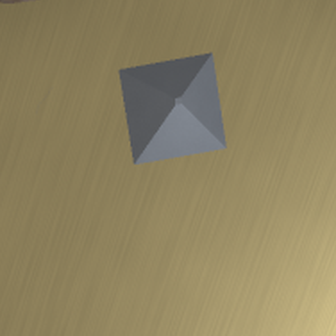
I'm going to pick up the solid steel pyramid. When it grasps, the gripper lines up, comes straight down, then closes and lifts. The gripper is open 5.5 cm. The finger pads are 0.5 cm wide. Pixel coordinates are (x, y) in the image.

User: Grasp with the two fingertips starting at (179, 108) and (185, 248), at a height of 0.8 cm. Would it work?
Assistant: No
